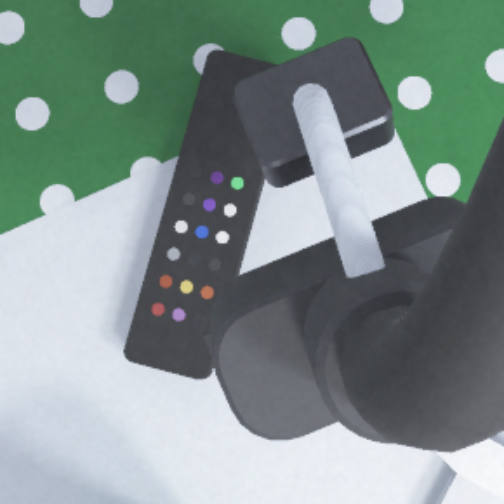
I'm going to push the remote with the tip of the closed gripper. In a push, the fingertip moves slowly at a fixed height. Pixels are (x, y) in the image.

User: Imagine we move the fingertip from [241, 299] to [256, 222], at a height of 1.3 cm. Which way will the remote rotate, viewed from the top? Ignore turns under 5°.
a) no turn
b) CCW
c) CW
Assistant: a
